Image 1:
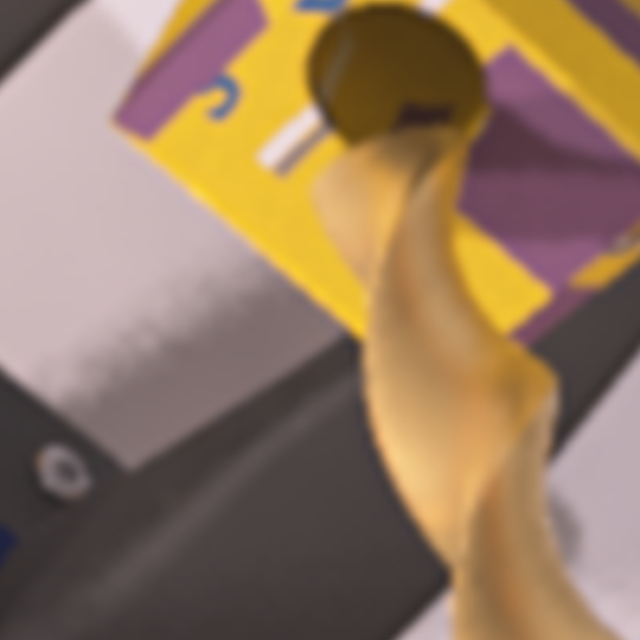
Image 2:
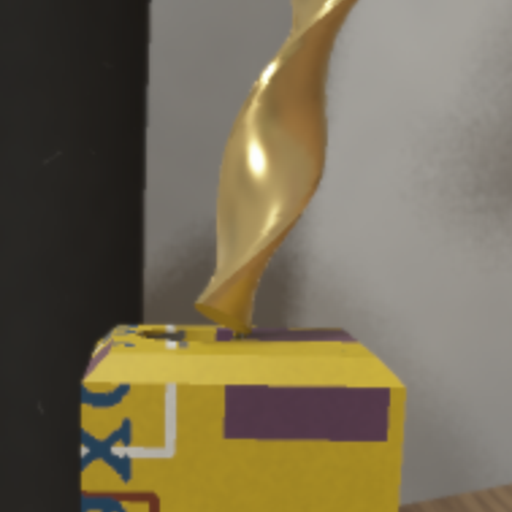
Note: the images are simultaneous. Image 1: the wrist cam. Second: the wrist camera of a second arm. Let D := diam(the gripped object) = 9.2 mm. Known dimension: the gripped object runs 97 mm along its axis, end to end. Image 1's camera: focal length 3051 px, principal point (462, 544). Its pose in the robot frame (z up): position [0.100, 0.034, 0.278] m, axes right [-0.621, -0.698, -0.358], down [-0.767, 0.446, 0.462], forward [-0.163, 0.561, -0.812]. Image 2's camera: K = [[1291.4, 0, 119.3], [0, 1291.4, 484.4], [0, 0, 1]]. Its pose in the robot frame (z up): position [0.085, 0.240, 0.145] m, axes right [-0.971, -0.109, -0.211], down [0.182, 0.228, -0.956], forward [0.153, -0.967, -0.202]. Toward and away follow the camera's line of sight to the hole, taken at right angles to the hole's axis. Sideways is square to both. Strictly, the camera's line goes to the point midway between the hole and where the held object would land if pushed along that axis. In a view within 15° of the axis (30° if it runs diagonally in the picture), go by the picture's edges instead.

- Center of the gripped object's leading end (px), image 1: (389, 167)
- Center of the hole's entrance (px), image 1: (397, 84)
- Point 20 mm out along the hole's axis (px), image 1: (306, 290)
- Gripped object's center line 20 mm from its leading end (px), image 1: (457, 377)
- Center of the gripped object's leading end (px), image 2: (223, 319)
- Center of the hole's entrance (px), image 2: (192, 334)
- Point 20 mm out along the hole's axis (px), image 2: (197, 112)
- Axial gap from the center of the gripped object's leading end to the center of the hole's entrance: 1.8 mm
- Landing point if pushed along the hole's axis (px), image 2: (222, 339)
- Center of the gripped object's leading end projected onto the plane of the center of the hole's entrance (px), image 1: (397, 150)
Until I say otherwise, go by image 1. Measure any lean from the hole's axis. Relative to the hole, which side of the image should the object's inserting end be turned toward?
Right
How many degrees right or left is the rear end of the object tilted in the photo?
21° right.
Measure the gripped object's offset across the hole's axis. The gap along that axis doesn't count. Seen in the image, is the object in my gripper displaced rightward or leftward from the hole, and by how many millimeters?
Rightward, 1.4 mm
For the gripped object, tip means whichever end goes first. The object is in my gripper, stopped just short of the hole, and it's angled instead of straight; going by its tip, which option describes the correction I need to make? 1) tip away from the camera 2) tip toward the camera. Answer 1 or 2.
2
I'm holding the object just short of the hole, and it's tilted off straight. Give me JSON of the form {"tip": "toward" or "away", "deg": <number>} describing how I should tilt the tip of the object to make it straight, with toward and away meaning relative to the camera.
{"tip": "toward", "deg": 9}
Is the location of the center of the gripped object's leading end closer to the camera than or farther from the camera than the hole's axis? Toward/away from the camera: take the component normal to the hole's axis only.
Farther
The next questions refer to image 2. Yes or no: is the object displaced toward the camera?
Yes
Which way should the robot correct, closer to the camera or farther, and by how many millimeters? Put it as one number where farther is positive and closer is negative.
+3.1 mm
